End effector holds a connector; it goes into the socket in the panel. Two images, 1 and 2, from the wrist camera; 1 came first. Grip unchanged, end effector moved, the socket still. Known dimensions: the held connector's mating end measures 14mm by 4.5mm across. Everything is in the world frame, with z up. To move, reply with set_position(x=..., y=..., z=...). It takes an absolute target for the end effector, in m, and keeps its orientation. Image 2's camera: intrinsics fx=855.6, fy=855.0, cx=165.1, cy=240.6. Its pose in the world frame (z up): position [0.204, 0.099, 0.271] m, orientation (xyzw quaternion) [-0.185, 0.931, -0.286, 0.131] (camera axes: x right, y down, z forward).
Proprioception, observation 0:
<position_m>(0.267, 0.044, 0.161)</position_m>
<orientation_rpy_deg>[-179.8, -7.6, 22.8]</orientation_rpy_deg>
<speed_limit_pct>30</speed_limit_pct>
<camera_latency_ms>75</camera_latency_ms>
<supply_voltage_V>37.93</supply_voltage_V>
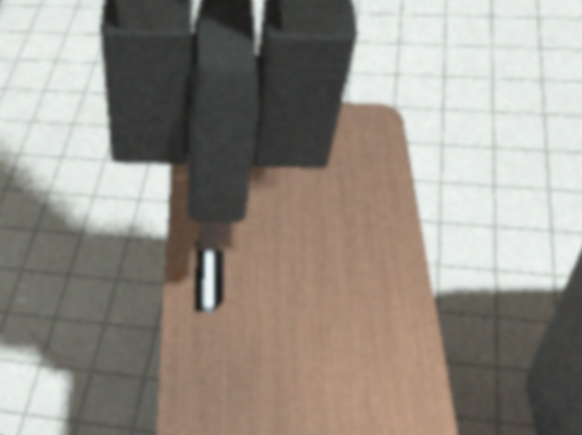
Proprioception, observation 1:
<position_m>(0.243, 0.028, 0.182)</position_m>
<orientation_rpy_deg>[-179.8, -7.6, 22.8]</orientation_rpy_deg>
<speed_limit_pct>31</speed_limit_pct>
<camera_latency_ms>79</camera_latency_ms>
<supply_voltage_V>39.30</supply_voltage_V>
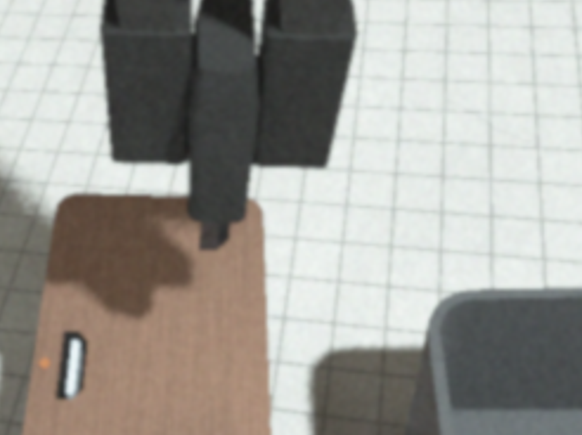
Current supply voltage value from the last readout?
39.30 V
